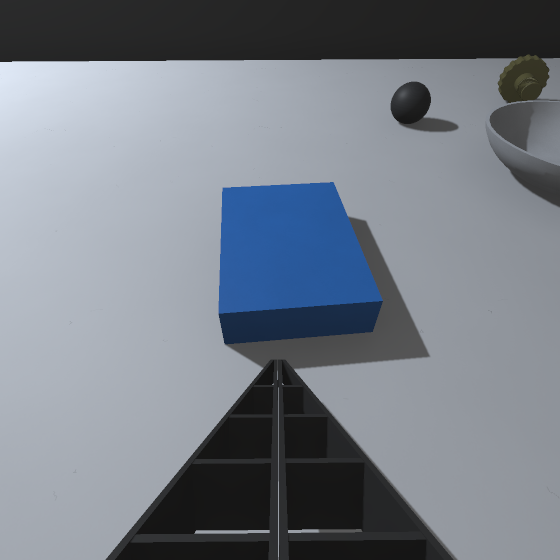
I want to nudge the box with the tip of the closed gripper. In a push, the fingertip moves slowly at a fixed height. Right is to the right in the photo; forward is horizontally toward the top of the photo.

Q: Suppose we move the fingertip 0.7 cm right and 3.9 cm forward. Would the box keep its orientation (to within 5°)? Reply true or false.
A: true

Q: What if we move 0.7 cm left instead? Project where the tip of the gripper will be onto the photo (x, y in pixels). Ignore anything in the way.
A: [260, 370]

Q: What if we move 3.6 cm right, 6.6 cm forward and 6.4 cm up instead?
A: [362, 157]

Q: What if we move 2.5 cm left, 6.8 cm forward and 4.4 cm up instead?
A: [225, 194]
